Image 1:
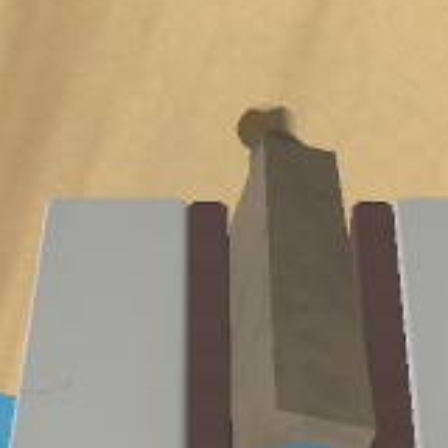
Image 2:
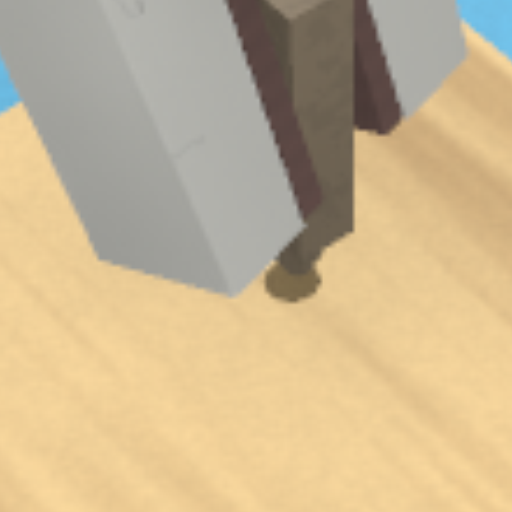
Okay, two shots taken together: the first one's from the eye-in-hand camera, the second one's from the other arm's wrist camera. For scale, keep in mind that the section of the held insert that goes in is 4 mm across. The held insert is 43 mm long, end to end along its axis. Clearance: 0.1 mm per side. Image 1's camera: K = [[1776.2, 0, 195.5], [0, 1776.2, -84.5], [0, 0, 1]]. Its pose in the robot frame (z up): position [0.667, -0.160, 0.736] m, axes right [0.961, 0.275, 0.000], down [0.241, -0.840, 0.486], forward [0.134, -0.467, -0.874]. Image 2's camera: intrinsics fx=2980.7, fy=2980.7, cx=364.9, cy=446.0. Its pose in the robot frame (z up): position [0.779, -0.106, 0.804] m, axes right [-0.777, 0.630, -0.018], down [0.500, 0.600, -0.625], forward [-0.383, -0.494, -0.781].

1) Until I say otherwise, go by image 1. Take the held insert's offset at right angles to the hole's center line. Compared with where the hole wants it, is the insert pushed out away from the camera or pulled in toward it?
Pulled in
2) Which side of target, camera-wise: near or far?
Near.
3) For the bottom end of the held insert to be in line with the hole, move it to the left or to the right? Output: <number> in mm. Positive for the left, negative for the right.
0.6
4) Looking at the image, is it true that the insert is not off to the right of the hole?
No
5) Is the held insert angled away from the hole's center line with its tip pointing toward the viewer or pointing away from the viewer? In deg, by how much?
0.0°
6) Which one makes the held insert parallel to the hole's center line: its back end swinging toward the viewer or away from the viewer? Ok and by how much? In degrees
0.0°
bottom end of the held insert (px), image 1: x=278, y=141
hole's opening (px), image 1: x=267, y=129
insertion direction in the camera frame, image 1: [0.00, -0.49, 0.87]
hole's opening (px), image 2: x=292, y=280
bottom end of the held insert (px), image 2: x=297, y=265
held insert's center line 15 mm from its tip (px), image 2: x=290, y=121
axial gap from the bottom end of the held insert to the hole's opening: 2.9 mm
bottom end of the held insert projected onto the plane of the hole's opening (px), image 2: x=298, y=291
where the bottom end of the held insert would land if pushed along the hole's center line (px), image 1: x=276, y=116
